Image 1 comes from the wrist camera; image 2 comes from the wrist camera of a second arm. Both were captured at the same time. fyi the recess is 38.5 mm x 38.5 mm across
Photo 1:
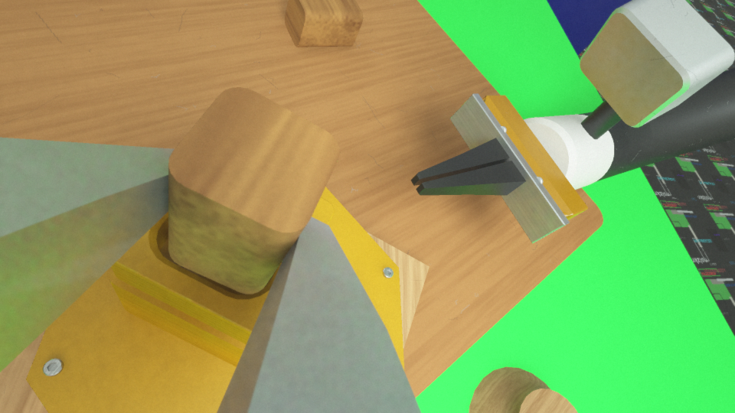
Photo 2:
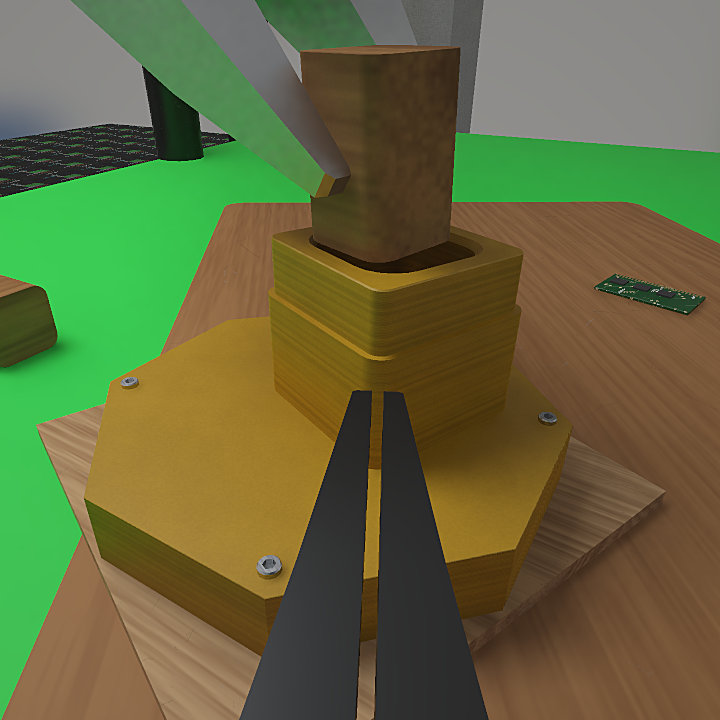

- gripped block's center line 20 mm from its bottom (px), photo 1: (244, 209)
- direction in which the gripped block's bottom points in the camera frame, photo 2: [0.02, 0.85, 0.52]
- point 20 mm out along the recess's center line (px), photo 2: (398, 171)
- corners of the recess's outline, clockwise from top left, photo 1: (215, 159), (310, 211), (256, 304), (141, 244)
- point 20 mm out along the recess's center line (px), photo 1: (240, 196)
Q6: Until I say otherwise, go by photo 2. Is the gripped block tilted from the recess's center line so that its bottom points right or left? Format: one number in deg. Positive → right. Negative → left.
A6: 2
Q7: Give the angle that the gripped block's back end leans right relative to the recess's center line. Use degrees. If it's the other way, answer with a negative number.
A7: -2
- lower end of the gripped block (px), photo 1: (235, 236)
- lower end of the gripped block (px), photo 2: (381, 237)
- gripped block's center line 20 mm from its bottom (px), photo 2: (380, 166)
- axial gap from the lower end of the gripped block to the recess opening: 1.1 mm
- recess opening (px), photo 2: (394, 242)
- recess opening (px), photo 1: (234, 226)
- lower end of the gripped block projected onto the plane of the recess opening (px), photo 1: (235, 237)
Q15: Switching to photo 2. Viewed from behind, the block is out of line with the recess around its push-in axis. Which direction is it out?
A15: Counterclockwise
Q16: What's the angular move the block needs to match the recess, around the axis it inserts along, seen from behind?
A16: 4 degrees clockwise
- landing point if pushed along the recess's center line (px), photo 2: (380, 241)
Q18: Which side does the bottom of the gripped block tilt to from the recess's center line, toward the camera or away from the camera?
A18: away
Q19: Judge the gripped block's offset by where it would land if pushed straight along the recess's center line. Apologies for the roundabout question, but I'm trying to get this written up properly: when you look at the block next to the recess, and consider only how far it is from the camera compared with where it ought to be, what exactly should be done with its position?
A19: Move it closer to the camera
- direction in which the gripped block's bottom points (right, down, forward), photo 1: [-0.40, 0.46, 0.80]
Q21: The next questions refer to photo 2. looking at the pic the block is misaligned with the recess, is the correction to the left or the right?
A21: to the right
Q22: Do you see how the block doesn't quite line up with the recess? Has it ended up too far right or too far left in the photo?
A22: It's ended up too far left.
